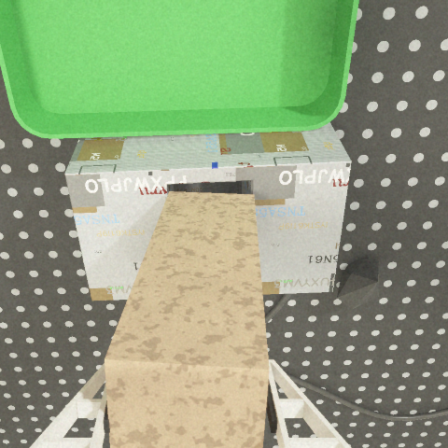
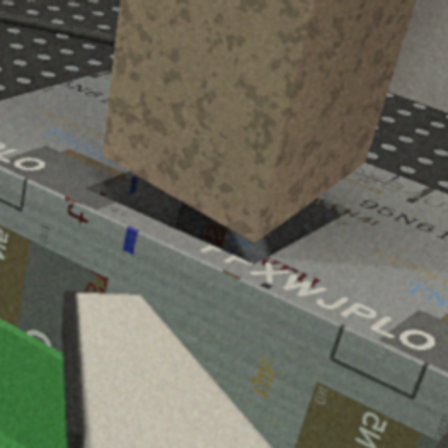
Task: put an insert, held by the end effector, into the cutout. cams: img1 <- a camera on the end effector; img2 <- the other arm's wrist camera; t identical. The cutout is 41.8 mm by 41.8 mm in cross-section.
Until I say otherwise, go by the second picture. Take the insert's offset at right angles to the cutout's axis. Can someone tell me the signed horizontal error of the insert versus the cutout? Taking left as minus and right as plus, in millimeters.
+1 mm
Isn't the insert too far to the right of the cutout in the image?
Yes
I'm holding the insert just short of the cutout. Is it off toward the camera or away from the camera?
It's off away from the camera.
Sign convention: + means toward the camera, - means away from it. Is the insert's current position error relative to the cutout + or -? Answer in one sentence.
The error is -.
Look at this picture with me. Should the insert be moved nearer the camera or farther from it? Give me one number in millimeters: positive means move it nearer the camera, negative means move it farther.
+1 mm
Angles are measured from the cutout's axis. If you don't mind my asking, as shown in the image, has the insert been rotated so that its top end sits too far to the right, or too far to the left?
Its top end sits 1.6° too far to the left.
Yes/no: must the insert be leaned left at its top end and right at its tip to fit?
no
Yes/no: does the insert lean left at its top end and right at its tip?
yes
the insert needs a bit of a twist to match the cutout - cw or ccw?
ccw
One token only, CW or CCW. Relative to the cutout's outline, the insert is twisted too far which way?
CW
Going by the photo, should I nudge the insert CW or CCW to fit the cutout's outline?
Nudge it 2.9° CCW.
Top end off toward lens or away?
toward
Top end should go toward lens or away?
away
